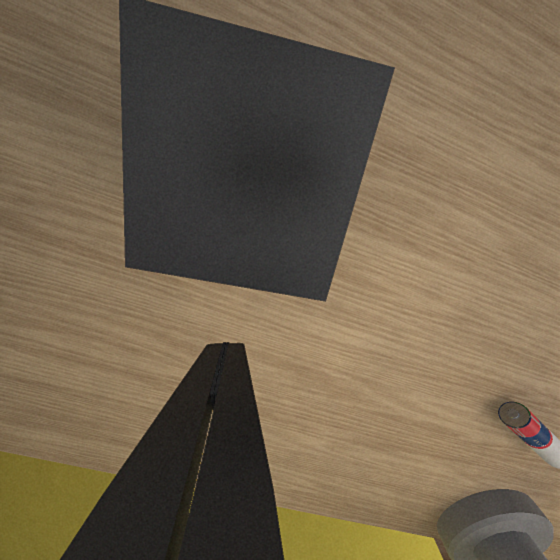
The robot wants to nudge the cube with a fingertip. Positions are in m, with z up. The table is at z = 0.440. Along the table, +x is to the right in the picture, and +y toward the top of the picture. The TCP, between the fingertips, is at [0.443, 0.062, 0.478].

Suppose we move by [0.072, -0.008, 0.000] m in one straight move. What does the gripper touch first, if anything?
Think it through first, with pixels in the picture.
Path of the gripper's tip: [227, 349] to [382, 361]
Height above the table: 0.038 m to 0.038 m
Nothing is in the way.
Answer: Nothing
